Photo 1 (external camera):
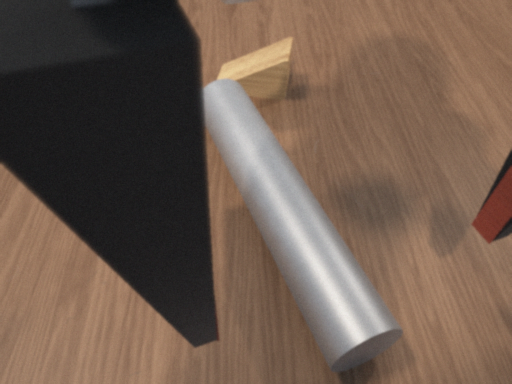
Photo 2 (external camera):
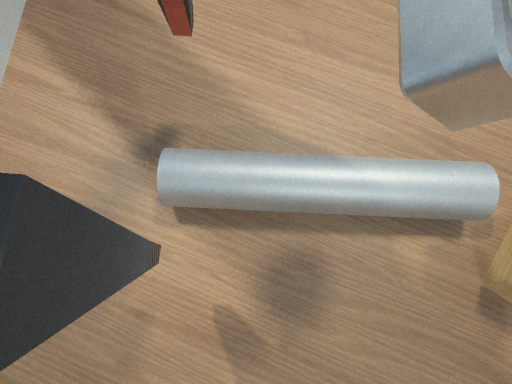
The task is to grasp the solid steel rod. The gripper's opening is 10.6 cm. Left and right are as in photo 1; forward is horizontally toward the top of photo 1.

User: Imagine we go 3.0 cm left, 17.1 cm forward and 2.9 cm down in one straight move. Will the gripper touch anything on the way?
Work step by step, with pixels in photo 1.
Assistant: Path of the gripper's tip: (359, 276) to (263, 73)
Height above the table: 6.6 cm to 3.6 cm
Nothing is in the way.
Answer: No
